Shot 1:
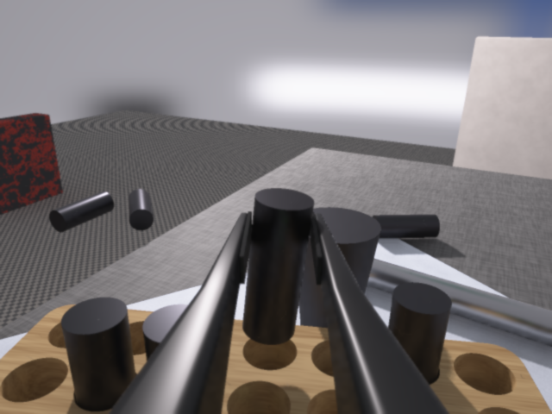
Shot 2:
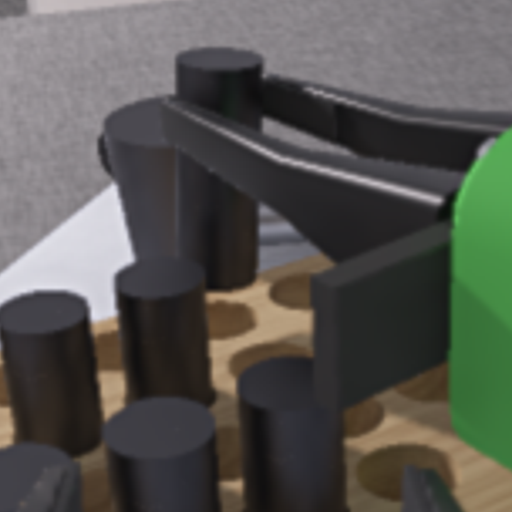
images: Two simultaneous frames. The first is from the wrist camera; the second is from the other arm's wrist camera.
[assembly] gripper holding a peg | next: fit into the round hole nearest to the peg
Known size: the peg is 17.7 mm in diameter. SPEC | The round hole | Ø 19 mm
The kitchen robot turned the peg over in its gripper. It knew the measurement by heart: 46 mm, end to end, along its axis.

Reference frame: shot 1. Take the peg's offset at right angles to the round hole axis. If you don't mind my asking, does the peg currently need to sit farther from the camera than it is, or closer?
farther
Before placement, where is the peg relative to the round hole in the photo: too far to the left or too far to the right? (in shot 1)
It's too far to the left.
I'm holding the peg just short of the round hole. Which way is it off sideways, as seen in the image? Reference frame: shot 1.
Left.
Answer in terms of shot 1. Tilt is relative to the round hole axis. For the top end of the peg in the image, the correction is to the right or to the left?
left
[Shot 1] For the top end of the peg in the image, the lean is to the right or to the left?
right
